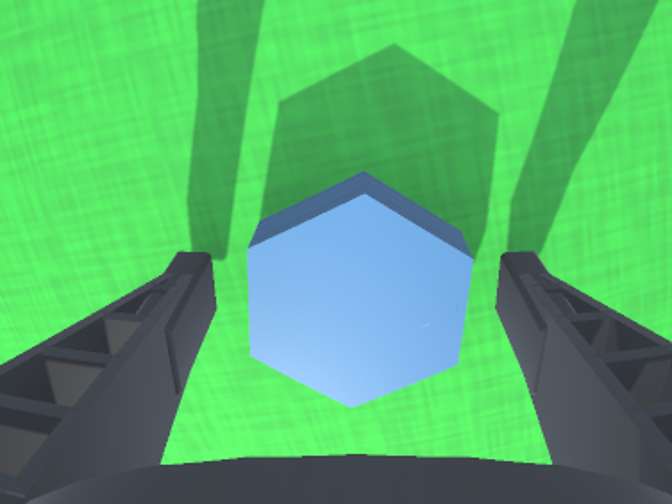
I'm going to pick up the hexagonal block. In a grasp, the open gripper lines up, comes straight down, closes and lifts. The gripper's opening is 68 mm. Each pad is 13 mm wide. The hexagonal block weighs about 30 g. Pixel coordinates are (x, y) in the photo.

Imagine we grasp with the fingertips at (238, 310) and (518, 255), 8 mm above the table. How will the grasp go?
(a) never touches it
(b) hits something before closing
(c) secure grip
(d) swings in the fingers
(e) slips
c
